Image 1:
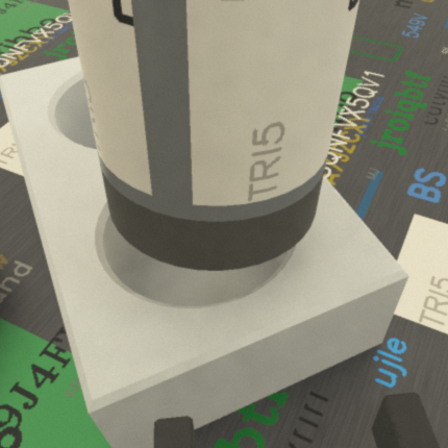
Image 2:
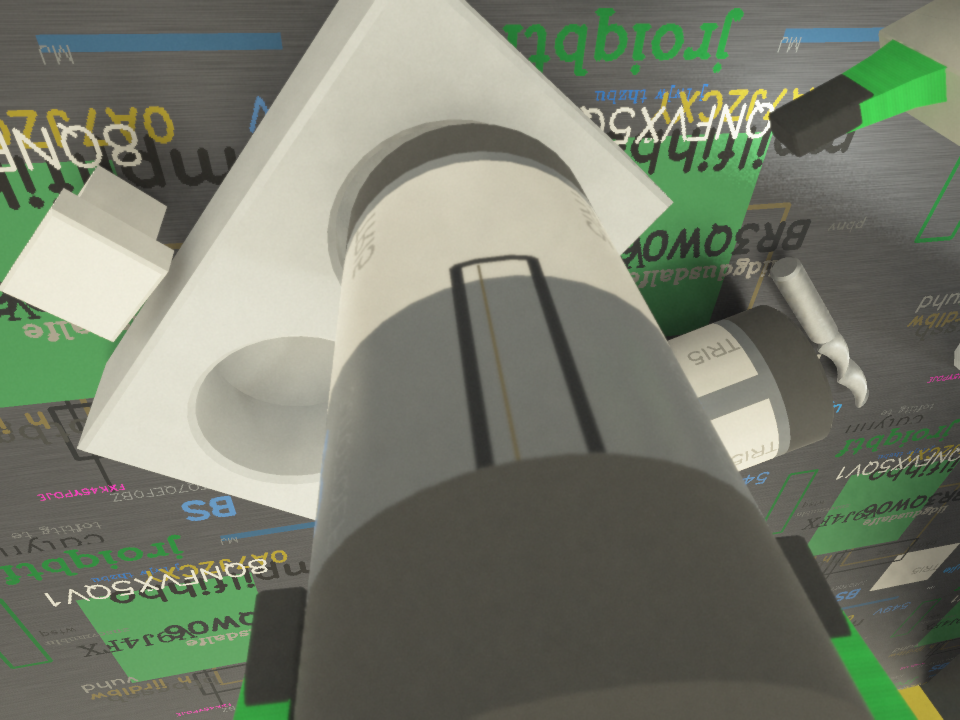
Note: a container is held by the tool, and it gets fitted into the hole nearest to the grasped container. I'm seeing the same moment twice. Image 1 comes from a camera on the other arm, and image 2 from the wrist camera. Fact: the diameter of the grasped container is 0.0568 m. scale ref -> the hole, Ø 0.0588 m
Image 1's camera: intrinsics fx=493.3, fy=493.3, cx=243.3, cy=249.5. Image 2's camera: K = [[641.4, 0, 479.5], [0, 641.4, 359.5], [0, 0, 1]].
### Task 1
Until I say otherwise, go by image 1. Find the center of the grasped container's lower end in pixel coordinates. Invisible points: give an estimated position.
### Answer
x=213, y=200
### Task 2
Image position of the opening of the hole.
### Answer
x=197, y=222
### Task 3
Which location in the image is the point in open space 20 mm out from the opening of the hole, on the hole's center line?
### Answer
x=191, y=173
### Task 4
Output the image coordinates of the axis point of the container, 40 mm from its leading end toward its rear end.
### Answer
x=214, y=60
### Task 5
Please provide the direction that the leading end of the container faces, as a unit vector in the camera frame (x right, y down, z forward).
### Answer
[-0.05, 0.70, 0.71]
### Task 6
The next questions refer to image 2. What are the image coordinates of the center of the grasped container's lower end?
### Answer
x=470, y=241
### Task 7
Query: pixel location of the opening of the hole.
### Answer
x=450, y=240
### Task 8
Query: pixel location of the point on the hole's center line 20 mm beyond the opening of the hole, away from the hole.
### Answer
x=465, y=281
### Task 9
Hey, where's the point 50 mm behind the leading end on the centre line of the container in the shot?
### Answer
x=496, y=377
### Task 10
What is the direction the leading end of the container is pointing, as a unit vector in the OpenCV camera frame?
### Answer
[-0.11, -0.63, 0.77]
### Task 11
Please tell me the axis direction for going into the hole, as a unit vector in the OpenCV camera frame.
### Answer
[-0.21, -0.63, 0.74]
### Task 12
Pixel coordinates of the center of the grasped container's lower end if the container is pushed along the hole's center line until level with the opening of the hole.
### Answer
x=458, y=212
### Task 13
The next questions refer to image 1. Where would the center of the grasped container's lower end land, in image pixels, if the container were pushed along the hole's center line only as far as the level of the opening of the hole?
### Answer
x=216, y=235
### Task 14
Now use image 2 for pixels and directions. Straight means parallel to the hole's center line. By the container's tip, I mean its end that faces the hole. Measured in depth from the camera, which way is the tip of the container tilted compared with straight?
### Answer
Away from the camera
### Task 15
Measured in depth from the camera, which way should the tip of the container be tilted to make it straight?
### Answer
Toward the camera
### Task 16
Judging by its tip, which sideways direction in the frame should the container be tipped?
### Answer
Left
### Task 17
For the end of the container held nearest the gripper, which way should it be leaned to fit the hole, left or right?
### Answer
right
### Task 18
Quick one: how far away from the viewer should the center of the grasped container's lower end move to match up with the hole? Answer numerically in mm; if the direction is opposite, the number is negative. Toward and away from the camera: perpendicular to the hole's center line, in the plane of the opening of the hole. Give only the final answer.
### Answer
7
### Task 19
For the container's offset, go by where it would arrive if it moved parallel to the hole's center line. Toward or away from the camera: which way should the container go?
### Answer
Away from the camera
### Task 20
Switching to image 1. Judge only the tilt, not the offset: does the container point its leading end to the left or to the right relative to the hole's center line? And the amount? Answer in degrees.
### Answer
Left, 4°
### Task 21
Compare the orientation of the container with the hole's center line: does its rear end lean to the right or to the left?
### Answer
Right
